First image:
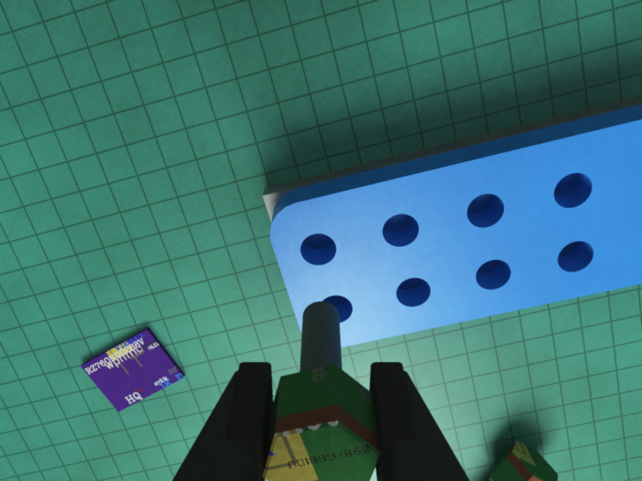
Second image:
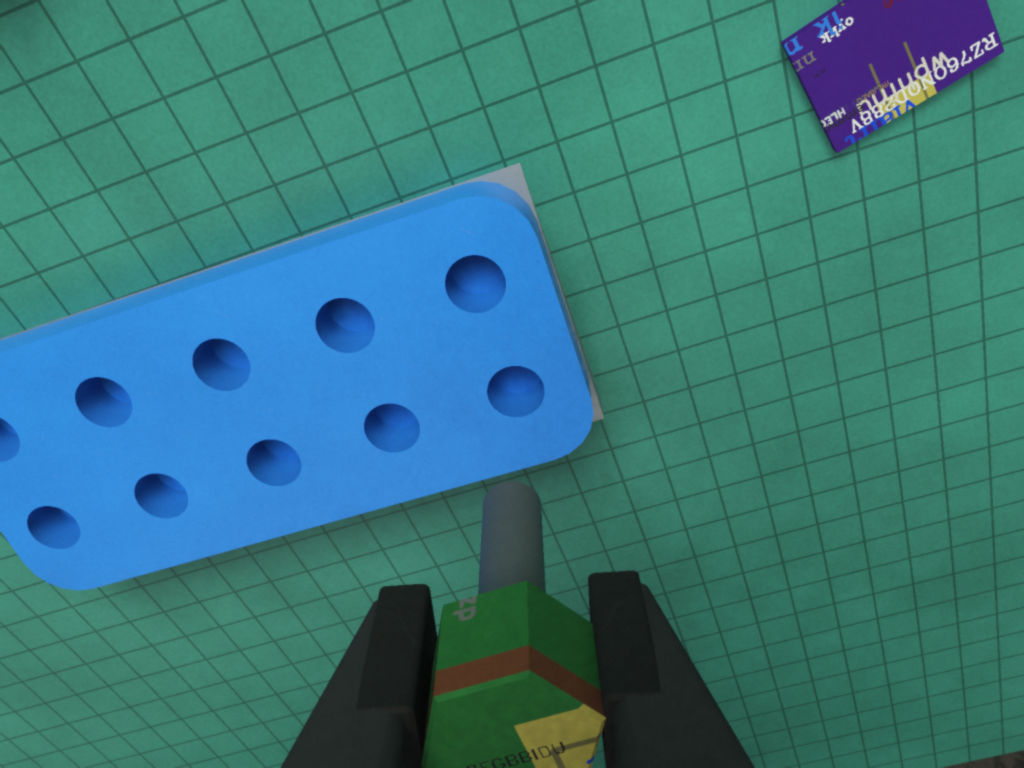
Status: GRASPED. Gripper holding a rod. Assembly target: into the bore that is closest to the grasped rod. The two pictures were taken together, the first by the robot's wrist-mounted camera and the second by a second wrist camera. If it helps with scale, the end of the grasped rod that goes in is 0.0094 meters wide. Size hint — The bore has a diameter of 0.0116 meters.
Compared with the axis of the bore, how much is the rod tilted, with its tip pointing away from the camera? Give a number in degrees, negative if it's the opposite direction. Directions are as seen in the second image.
0
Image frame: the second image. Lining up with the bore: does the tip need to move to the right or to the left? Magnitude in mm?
0.0 mm
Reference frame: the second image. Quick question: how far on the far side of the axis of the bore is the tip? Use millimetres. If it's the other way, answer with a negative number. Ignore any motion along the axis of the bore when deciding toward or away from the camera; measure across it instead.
1.0
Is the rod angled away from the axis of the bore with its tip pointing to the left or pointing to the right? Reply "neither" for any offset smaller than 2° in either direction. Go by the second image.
neither
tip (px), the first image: (321, 316)
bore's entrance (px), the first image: (318, 249)
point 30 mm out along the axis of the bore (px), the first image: (319, 301)
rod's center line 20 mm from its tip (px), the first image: (321, 368)
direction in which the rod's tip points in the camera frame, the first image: [0.00, -0.45, 0.90]
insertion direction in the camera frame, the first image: [-0.02, -0.45, 0.89]
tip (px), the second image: (511, 505)
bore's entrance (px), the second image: (515, 391)
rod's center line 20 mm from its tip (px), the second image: (511, 588)
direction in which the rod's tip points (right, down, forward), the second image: [0.00, -0.45, 0.90]
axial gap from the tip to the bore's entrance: 38.6 mm
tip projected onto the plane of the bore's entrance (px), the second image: (515, 396)
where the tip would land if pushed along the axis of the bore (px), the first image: (318, 246)
